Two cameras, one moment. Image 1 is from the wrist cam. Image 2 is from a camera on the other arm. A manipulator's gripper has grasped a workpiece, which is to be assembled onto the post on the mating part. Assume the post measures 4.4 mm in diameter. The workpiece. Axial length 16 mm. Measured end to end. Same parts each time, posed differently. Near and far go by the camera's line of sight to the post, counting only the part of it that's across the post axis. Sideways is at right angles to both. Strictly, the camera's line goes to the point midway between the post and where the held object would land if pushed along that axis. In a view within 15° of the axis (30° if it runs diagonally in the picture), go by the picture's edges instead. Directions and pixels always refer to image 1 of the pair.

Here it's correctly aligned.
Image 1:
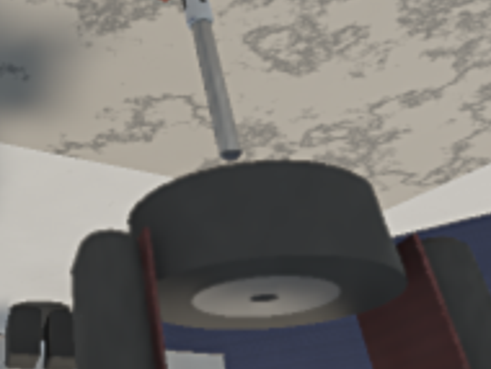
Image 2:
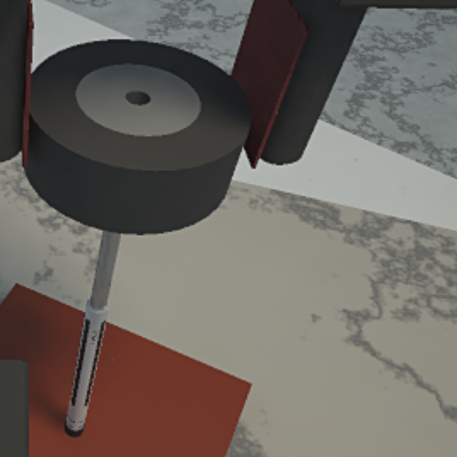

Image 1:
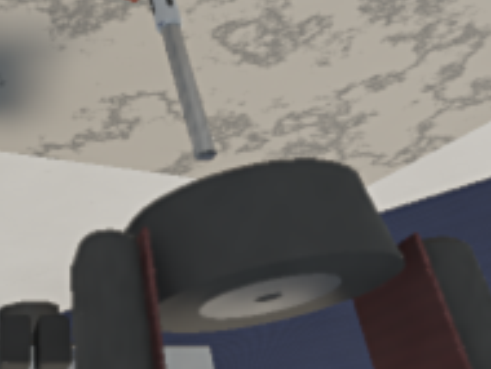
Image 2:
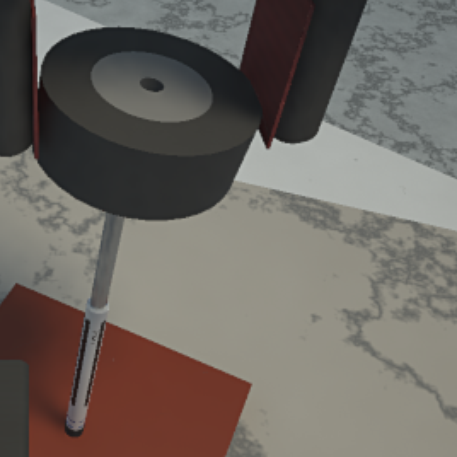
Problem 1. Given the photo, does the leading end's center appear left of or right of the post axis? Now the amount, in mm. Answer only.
Right, 2.4 mm

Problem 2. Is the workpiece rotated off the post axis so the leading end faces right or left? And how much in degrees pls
Left, 4°

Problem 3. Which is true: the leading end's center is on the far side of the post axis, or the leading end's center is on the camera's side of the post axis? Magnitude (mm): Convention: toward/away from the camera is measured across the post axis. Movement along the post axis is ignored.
Camera's side, 1.7 mm
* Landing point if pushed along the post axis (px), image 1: x=218, y=151

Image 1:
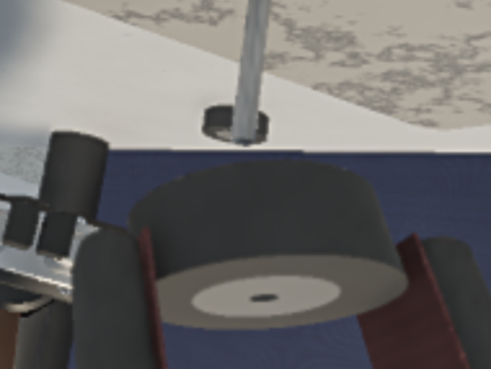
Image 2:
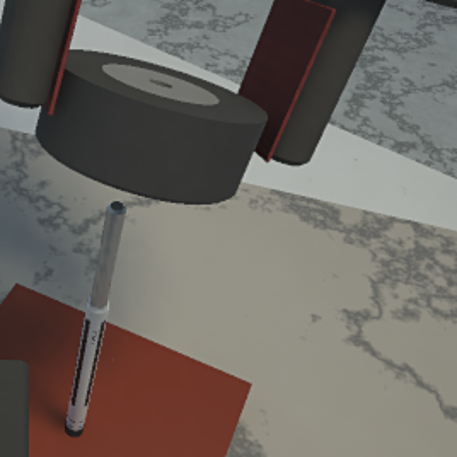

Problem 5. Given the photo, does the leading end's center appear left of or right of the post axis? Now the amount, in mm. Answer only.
Right, 1.7 mm

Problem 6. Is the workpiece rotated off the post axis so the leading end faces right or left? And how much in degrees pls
Left, 17°
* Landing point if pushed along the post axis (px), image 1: x=251, y=146
